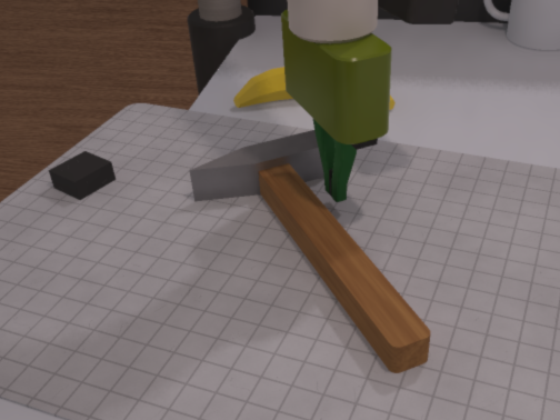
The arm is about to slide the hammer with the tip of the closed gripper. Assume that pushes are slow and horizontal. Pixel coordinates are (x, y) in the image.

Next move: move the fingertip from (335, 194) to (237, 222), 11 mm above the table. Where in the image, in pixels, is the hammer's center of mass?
(277, 173)

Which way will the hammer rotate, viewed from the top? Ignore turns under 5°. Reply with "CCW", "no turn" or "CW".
CW
